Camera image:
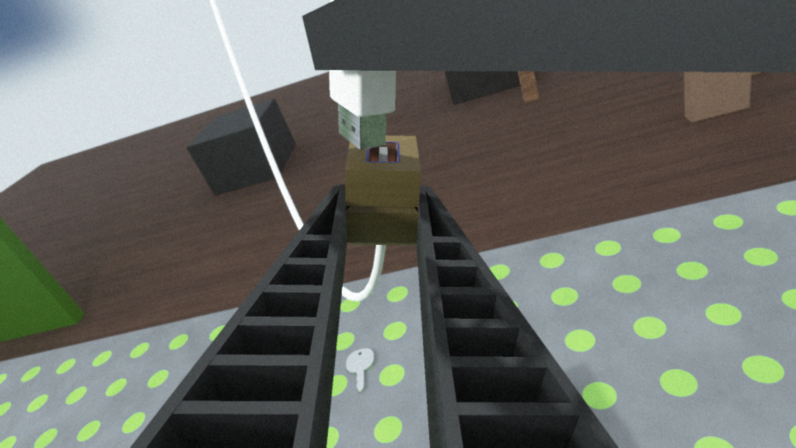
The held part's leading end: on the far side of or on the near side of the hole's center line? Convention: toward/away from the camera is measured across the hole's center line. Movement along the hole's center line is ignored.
Near side
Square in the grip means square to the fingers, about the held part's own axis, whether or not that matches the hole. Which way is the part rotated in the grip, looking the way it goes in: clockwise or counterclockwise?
clockwise
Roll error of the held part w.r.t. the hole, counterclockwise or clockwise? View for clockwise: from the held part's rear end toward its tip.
Counterclockwise
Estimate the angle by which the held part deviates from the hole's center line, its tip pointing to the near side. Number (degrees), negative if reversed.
0
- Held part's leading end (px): [361, 139]
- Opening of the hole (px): [383, 151]
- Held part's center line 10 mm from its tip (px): [361, 103]
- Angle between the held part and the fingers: 74 degrees
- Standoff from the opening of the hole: 4.4 mm
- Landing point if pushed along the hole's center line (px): [361, 154]
